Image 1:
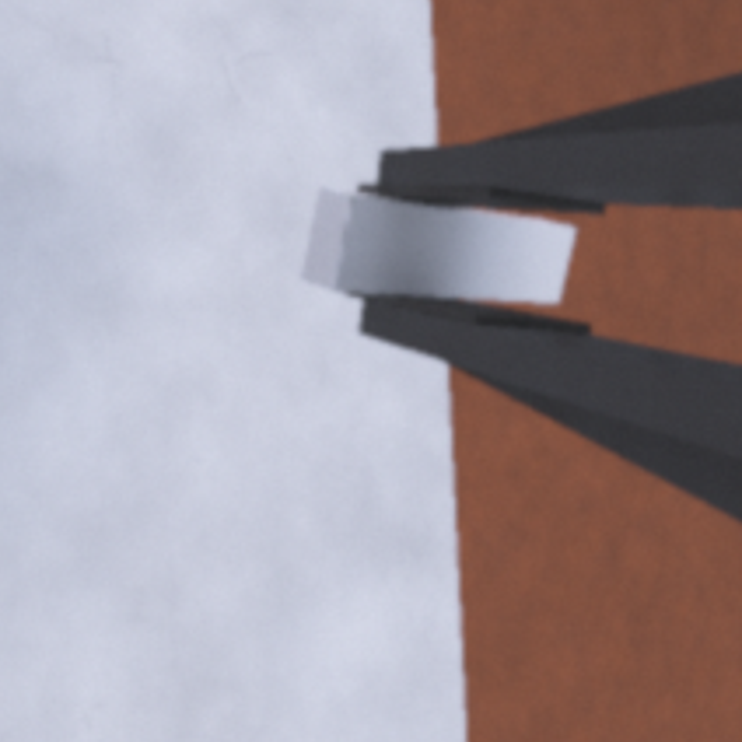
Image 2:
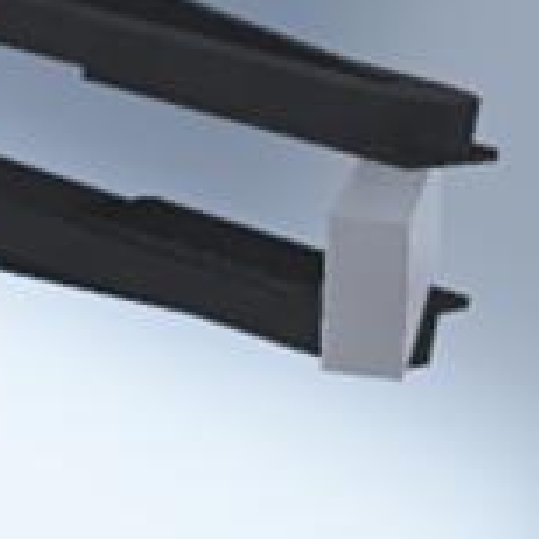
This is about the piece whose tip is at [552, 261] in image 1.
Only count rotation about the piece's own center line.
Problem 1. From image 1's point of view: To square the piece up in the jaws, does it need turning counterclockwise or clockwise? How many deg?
counterclockwise, 7 degrees

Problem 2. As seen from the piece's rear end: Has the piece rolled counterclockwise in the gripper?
no

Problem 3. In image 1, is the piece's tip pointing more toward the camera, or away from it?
away
